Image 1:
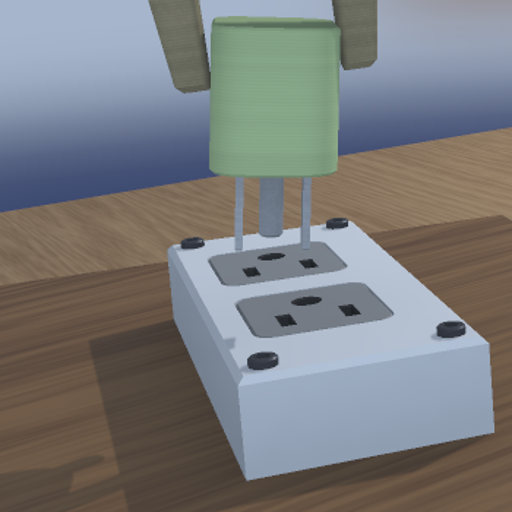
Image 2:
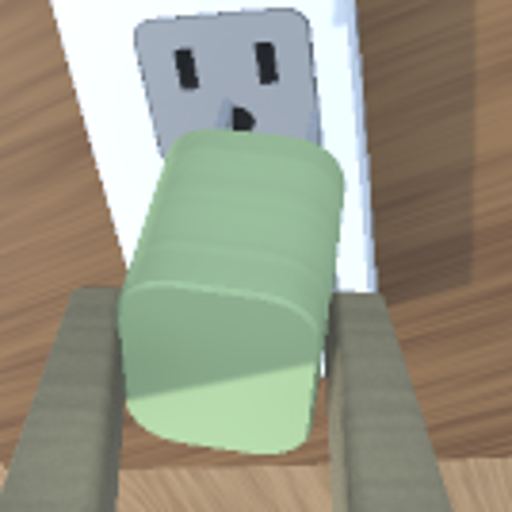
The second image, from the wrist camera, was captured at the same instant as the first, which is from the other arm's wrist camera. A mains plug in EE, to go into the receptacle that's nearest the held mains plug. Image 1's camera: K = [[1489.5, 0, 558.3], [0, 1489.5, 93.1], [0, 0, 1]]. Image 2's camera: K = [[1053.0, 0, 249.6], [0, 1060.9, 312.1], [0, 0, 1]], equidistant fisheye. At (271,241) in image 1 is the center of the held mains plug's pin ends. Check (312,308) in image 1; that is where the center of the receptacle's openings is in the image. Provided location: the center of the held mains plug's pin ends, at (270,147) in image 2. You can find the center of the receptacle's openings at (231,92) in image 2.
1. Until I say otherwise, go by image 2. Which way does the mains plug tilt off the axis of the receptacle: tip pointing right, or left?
Right
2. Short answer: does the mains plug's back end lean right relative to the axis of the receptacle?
No
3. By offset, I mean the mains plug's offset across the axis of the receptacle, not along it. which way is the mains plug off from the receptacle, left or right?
right
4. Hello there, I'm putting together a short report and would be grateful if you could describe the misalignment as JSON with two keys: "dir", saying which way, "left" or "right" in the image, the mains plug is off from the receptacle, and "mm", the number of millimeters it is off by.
{"dir": "right", "mm": 6.8}
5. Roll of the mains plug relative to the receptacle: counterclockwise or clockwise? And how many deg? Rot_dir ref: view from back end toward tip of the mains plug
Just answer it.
Clockwise, 9°
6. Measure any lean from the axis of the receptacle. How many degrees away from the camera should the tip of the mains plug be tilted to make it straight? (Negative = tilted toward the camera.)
2°
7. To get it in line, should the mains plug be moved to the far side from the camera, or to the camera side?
To the far side from the camera, 1.5 mm.
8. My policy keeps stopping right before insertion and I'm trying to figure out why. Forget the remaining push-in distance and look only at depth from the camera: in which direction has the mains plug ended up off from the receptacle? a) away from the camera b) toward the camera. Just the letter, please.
b
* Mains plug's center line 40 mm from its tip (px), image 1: (275,39)
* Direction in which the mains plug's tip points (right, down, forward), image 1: [-0.04, 0.99, 0.11]
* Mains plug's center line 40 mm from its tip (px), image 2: (222,356)
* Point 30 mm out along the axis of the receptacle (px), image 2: (215,219)
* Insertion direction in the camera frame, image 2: [0.06, -0.73, 0.68]
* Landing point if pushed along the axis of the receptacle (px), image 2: (274,89)
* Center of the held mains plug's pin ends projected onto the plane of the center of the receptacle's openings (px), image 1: (277,314)
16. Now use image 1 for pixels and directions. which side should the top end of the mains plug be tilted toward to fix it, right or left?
left
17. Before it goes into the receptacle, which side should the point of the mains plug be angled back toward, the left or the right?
It should be angled back toward the right.
